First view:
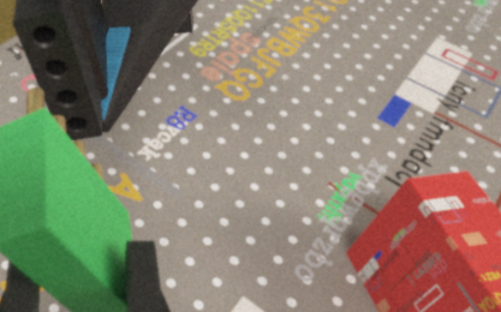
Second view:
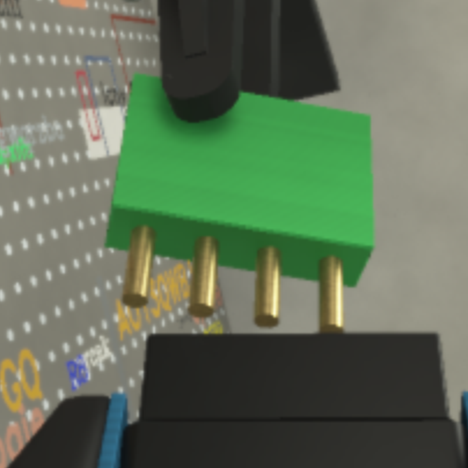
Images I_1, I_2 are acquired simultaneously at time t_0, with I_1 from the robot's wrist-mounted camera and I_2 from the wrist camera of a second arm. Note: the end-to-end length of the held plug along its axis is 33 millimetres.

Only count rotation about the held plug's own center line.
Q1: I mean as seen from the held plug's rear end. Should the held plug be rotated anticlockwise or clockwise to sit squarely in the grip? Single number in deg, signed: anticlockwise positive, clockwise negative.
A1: -28

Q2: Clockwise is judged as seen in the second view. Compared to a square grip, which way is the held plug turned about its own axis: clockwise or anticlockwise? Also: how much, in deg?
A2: clockwise, 28 deg
